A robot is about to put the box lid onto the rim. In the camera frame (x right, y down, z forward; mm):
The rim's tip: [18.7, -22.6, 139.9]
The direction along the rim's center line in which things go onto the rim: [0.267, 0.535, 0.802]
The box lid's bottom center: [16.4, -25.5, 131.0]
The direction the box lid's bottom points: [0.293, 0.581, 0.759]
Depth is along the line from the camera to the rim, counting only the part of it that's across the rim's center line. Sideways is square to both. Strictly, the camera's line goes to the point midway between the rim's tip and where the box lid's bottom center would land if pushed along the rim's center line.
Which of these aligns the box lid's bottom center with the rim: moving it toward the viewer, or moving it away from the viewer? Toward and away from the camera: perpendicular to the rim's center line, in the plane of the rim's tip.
Away
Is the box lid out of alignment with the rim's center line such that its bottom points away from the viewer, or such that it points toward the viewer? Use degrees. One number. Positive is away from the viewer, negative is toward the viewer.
-4
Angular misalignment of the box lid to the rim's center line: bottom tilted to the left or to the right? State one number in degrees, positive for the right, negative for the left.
1
